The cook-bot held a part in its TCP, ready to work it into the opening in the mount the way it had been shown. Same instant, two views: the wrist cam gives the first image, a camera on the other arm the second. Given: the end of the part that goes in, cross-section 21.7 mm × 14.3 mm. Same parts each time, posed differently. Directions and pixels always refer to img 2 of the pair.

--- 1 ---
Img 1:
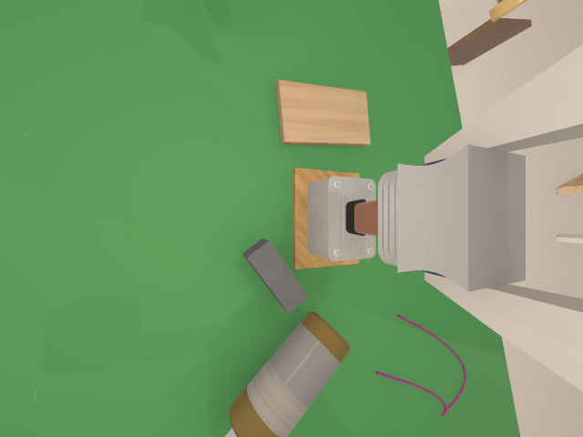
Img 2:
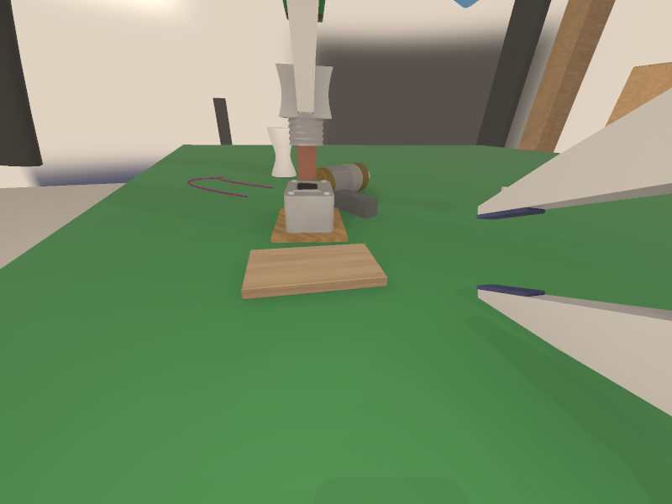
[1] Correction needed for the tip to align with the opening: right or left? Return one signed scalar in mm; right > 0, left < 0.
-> 0
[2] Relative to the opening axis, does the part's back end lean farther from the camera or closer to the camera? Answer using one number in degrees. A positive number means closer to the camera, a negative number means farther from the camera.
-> 0
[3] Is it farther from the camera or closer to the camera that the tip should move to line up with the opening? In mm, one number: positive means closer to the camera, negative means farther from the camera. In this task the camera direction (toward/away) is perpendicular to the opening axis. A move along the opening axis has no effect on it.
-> 0
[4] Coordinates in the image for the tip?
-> (307, 177)
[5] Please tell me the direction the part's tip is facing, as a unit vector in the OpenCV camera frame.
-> [-0.03, 0.89, 0.46]

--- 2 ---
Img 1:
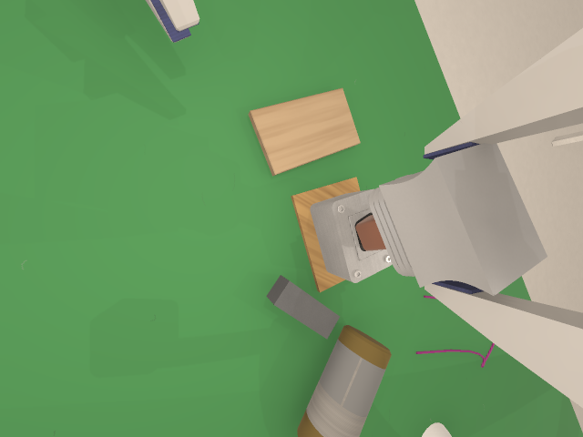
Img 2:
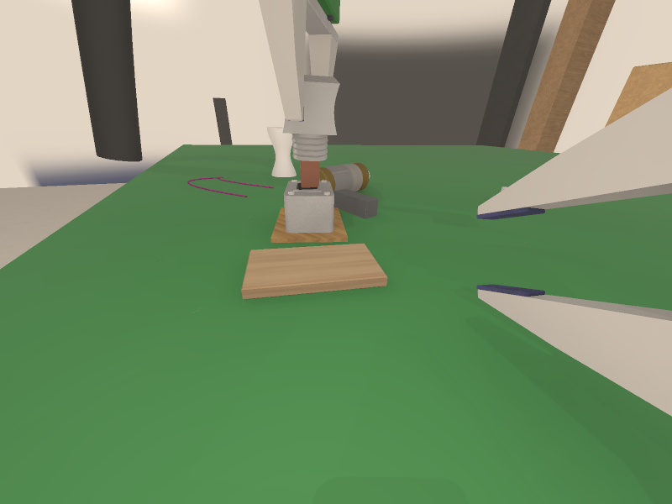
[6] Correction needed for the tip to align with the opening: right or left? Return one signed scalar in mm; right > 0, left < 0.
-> -2
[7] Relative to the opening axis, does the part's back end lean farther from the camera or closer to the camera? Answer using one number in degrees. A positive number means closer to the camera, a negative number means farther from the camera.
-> 12
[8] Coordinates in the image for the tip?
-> (310, 182)
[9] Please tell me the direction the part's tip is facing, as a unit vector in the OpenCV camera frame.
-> [-0.06, 0.77, 0.63]

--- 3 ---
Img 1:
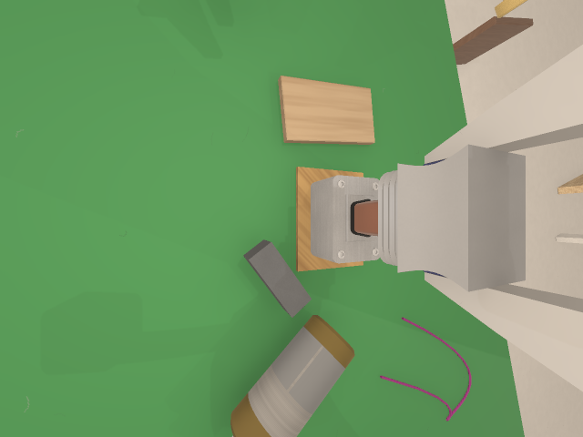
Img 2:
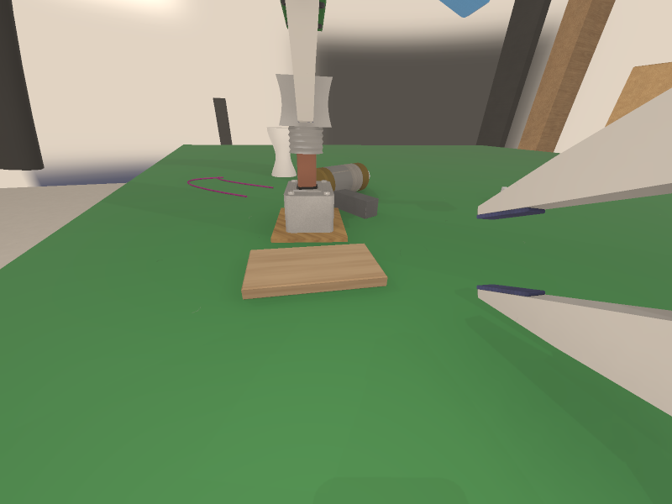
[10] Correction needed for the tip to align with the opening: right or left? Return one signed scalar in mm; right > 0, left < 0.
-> 0
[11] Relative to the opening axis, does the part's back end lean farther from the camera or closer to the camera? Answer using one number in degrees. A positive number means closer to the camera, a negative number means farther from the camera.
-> 0
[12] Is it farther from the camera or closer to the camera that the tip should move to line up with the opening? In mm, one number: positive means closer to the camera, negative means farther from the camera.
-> 0
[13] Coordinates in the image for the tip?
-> (307, 184)
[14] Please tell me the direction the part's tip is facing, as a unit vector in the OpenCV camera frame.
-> [-0.03, 0.89, 0.46]

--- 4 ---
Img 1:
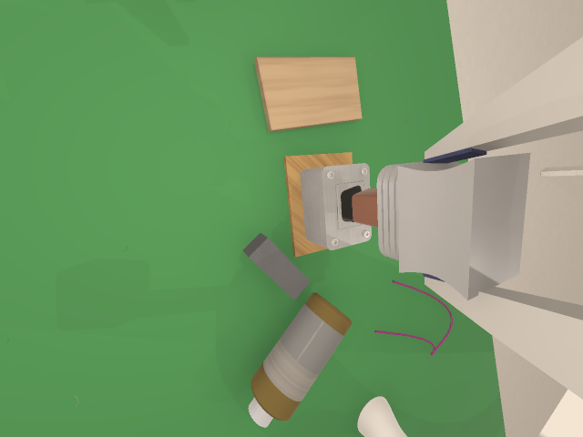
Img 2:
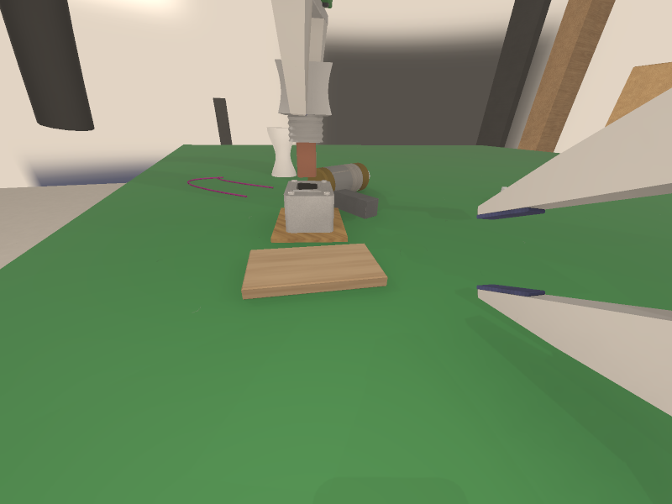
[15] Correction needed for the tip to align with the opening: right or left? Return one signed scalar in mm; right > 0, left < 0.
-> 0
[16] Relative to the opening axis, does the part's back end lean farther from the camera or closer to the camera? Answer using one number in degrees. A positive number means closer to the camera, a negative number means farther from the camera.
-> 0
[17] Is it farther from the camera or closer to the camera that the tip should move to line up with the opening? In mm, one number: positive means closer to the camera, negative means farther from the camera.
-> 1
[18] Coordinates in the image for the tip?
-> (307, 175)
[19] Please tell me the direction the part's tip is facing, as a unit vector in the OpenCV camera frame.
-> [-0.03, 0.89, 0.46]

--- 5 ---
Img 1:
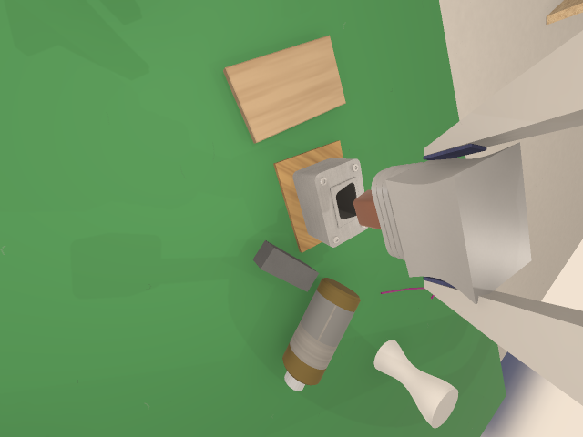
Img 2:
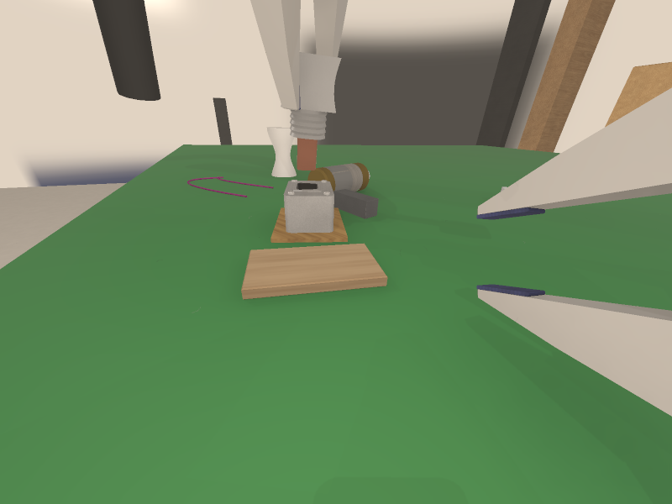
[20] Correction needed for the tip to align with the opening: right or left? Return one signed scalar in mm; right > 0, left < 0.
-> 0
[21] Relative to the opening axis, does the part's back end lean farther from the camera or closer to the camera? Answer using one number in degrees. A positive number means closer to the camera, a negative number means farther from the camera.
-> 9
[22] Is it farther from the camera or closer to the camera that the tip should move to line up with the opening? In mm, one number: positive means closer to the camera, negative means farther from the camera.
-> 2
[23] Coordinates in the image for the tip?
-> (306, 166)
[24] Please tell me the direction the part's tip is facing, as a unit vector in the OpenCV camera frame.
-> [-0.11, 0.80, 0.59]

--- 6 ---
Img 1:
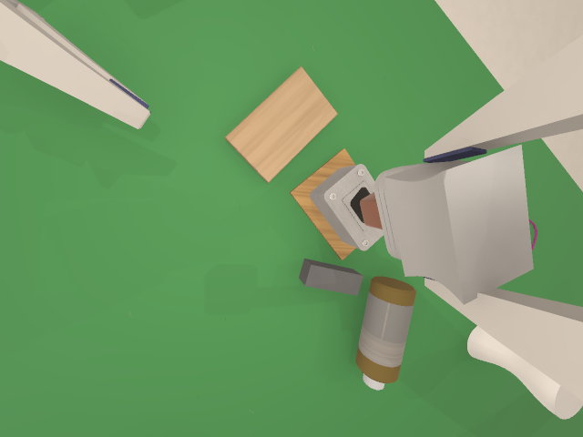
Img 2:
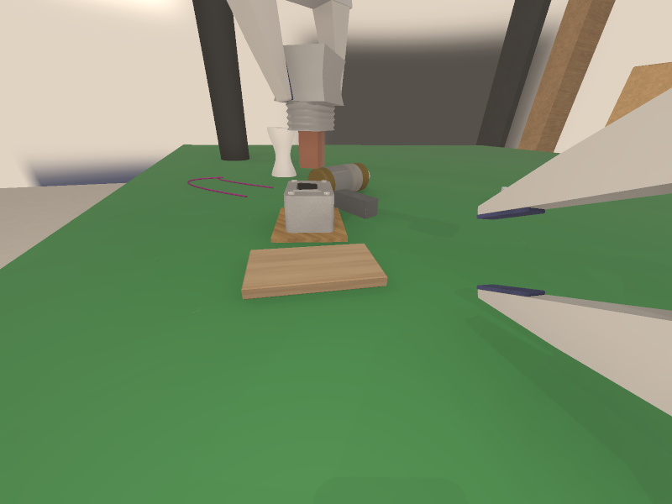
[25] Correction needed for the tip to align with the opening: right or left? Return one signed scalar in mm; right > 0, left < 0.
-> -5
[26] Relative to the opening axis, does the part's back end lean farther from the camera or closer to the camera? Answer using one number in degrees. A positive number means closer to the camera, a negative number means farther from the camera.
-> 0
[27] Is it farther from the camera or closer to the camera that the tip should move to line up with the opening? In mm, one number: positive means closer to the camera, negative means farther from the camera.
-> -2
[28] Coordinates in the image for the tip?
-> (313, 166)
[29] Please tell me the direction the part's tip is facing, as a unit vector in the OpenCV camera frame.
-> [-0.03, 0.88, 0.47]
